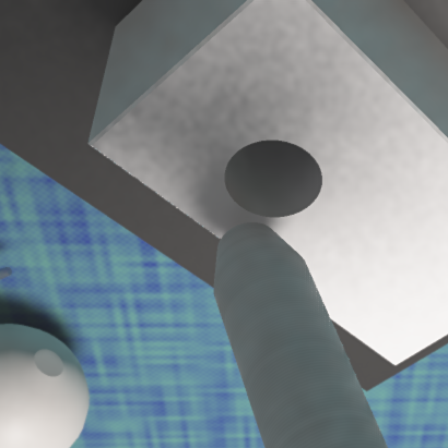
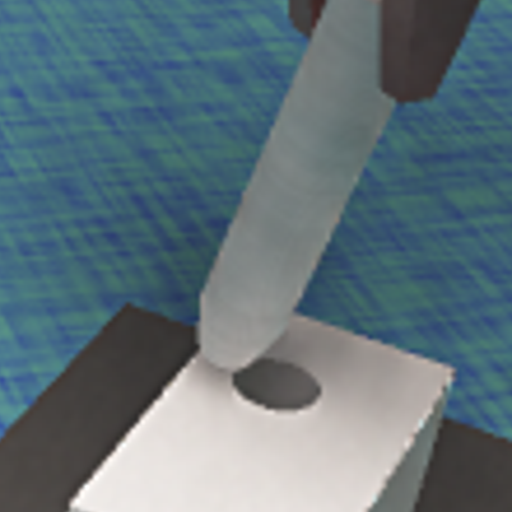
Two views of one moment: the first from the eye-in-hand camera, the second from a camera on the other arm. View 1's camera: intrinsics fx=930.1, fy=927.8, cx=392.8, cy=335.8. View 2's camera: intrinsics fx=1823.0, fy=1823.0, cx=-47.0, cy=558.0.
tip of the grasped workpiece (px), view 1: (247, 246)
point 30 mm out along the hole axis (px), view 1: (271, 355)

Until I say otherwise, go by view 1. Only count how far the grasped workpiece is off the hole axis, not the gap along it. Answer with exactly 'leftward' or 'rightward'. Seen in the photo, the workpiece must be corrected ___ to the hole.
rightward

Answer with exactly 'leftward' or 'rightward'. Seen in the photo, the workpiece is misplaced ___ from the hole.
leftward
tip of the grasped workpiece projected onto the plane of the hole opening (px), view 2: (220, 376)
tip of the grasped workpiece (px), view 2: (226, 347)

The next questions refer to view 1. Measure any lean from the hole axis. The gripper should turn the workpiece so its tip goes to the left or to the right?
So the tip goes to the right.

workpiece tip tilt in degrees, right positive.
-15
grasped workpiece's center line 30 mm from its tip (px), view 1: (313, 417)
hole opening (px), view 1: (273, 180)
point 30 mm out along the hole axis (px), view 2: (319, 196)

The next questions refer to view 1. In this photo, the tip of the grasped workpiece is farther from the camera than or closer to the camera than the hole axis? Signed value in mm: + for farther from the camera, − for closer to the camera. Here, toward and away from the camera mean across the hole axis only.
7

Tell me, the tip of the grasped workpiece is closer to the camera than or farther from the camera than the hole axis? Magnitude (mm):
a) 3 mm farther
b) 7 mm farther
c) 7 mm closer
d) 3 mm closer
b
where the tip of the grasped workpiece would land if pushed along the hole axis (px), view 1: (248, 221)
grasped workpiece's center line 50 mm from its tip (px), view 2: (354, 68)
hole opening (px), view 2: (276, 384)

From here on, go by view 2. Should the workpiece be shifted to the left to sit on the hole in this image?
No

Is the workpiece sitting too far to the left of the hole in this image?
Yes
